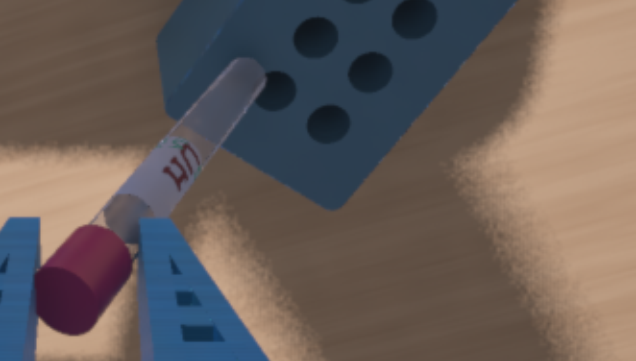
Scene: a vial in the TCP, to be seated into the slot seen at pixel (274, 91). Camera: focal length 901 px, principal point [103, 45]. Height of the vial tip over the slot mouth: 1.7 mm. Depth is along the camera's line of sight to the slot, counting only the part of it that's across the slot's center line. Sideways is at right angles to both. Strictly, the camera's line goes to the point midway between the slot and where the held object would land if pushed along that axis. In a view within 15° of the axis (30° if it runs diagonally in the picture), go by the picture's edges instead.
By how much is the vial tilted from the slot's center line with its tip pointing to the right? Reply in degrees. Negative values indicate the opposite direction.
+22
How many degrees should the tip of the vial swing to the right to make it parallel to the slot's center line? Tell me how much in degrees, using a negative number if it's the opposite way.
-22
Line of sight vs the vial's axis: 26°
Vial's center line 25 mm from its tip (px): [209, 121]
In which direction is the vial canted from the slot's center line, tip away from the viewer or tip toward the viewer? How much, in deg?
Away, 10°
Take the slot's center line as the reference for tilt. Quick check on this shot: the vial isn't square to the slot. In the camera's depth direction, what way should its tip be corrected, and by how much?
Toward the camera, 10°
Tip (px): [247, 74]
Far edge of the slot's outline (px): [281, 109]
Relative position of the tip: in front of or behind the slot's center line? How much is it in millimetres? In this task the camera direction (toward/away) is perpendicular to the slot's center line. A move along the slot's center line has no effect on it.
In front, 6.5 mm
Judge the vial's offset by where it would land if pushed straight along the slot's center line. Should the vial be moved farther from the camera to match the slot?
Yes
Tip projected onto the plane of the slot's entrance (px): [246, 71]
